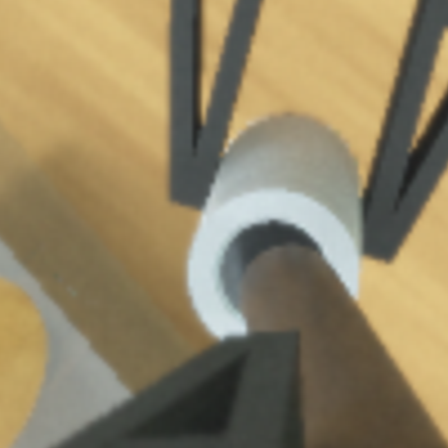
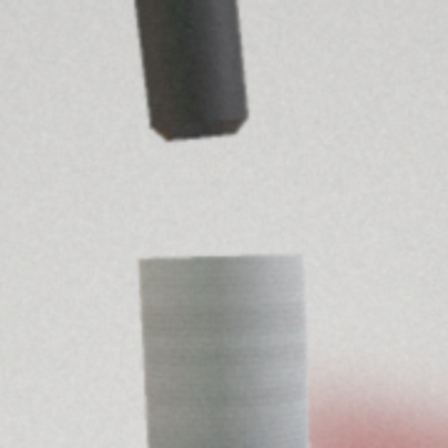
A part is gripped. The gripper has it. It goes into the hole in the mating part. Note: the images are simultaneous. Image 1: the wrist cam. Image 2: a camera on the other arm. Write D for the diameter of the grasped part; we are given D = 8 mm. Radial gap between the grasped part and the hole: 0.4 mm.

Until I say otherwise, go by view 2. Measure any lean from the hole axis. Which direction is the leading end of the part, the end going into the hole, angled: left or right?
right
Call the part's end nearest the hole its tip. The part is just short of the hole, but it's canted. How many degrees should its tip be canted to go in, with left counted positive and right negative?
+4°
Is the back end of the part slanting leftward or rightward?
It slants leftward.
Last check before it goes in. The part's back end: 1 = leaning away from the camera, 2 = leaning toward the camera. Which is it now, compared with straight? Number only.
2
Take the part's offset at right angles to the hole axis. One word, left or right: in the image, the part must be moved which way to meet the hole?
right
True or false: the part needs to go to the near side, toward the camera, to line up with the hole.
False
